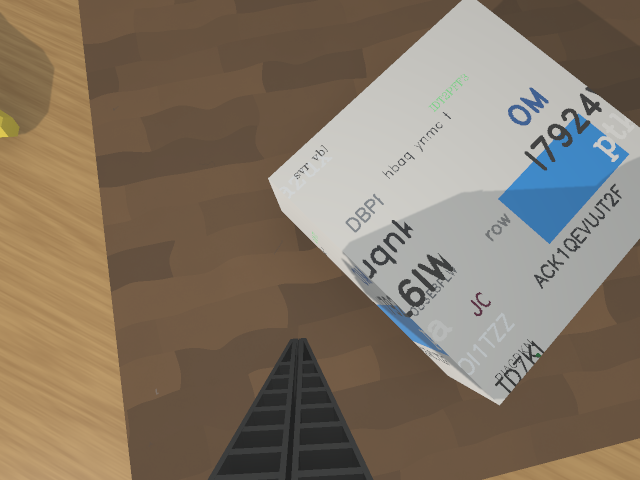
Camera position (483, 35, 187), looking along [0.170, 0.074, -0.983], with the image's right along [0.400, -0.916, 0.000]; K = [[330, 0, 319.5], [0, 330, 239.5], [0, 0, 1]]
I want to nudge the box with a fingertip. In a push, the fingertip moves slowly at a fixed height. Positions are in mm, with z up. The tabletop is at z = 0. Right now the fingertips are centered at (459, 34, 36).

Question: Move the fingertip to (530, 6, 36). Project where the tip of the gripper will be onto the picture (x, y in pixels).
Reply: (417, 233)

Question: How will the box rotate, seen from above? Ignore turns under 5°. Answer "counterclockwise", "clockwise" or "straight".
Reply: straight
